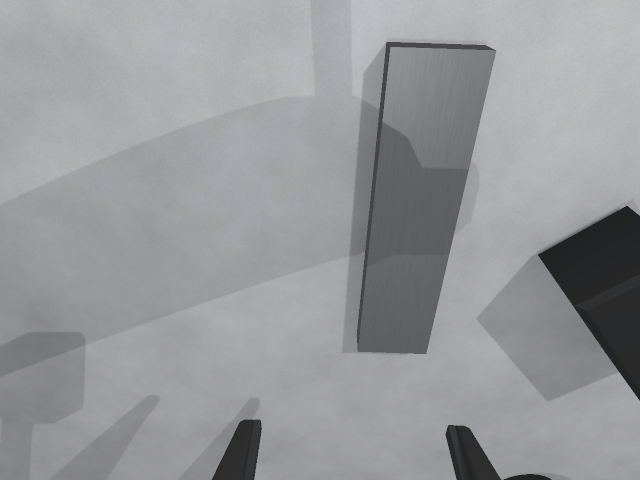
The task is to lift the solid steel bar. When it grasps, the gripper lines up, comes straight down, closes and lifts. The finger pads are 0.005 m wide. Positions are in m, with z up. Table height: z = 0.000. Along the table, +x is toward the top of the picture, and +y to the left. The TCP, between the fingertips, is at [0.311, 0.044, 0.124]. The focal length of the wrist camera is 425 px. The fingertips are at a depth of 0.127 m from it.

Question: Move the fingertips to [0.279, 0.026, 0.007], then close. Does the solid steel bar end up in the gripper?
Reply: No

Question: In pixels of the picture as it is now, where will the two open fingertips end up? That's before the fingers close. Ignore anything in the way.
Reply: [325, 274] and [422, 276]

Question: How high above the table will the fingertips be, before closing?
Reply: 0.007 m
